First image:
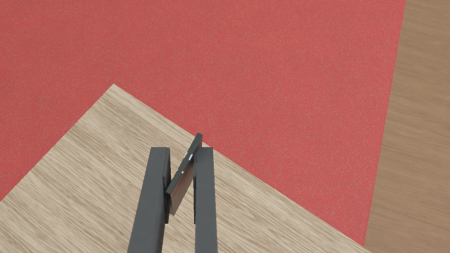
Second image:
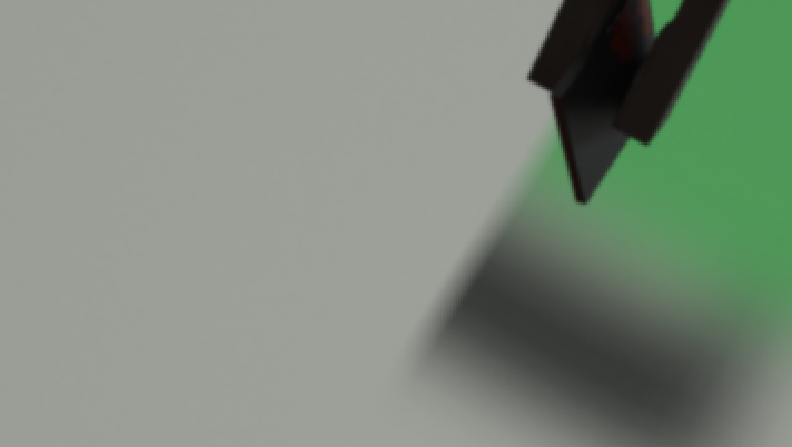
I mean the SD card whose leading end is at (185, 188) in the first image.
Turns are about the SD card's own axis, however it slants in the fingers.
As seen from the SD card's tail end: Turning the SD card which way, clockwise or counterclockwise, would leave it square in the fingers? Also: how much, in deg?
26 deg counterclockwise

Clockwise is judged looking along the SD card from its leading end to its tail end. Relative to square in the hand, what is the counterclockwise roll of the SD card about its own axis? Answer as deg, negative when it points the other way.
26
